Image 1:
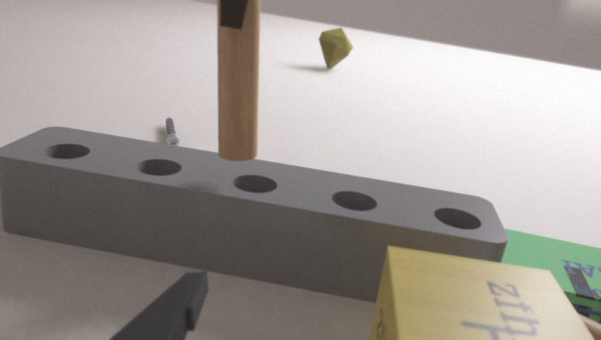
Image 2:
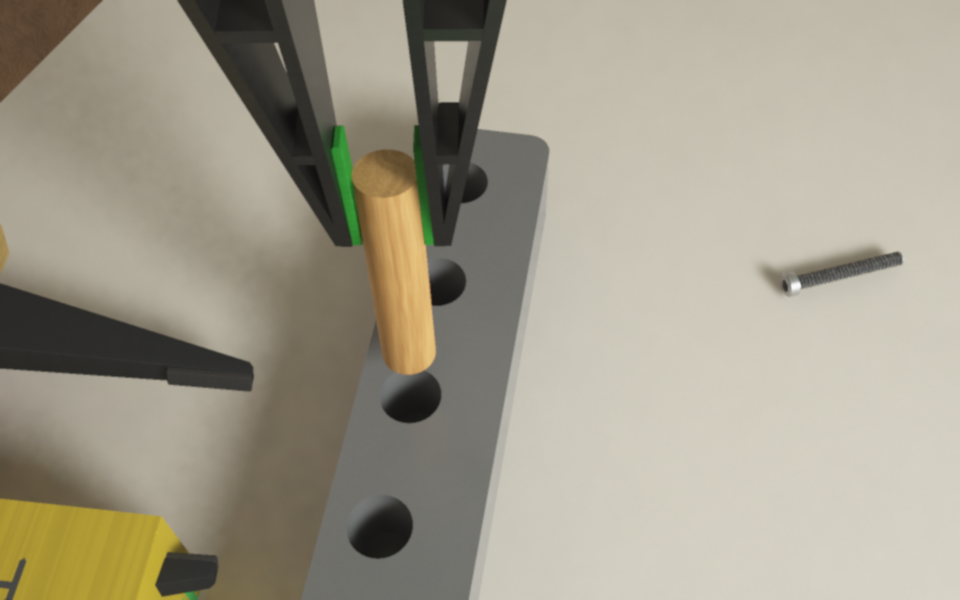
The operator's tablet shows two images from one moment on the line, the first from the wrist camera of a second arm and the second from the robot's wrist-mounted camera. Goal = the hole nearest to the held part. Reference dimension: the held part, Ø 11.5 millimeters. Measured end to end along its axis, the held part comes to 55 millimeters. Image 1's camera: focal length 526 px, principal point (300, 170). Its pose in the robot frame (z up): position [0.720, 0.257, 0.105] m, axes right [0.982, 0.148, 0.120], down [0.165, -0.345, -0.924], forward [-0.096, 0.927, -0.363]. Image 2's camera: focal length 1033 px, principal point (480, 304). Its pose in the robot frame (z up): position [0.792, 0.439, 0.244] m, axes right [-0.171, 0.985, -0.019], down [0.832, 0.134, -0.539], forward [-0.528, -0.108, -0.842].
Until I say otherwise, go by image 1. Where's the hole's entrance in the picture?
(255, 183)
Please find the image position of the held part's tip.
(237, 154)
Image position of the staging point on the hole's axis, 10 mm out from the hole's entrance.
(257, 152)
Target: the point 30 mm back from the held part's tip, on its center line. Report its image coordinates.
(238, 52)
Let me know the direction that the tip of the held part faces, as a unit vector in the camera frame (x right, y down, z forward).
[-0.05, 0.93, 0.37]
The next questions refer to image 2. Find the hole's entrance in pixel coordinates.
(410, 395)
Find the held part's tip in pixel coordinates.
(409, 352)
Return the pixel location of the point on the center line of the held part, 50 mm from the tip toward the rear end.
(387, 194)
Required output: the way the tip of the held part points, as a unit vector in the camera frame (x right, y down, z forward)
[0.02, 0.60, 0.80]
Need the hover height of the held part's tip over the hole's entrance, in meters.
0.0088 m
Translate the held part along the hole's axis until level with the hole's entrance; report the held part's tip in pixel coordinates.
(412, 371)
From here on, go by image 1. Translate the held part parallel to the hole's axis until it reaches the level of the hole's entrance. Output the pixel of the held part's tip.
(235, 181)
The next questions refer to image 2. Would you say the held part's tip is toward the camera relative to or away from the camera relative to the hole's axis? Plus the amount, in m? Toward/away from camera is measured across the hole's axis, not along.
away, 0.0058 m
